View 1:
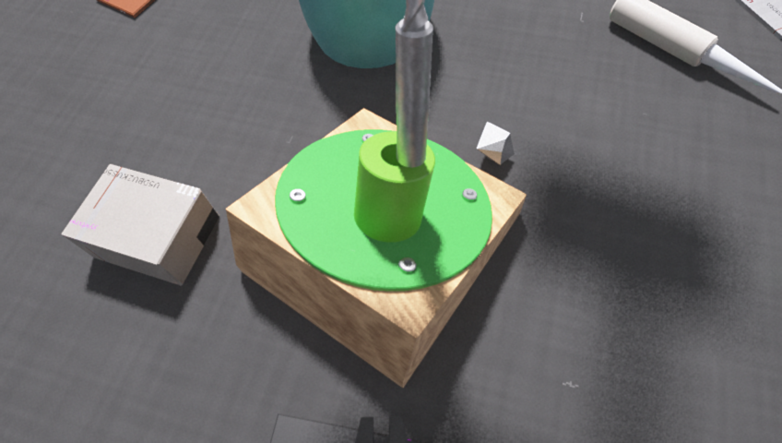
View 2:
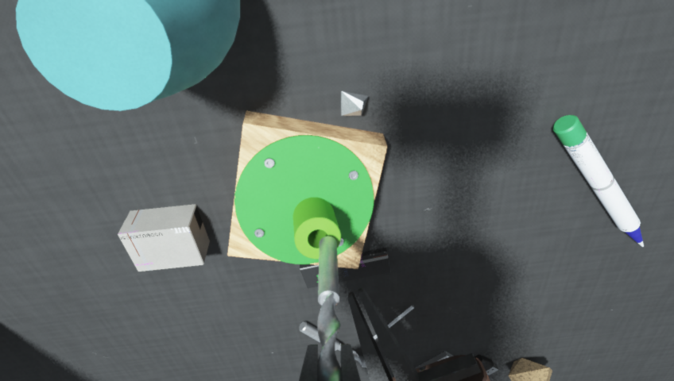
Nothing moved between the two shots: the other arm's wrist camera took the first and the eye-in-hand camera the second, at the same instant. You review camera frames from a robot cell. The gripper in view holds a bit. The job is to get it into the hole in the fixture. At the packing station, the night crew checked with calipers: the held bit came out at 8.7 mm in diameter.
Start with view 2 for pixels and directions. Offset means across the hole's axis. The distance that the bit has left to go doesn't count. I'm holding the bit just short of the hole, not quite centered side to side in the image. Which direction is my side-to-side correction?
Leftward.

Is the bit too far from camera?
Yes

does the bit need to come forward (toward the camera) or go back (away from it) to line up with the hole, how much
forward, 2.3 mm

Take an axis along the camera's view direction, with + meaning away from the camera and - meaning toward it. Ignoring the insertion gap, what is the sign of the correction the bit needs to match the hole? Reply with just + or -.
-

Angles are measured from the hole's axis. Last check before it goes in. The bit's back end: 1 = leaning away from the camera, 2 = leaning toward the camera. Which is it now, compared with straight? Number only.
1

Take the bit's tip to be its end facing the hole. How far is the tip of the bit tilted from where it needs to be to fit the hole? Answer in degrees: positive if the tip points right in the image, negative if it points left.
+6.7°

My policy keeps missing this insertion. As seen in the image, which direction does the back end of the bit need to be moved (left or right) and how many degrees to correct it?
Right, 6.7 degrees

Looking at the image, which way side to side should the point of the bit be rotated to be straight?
Left
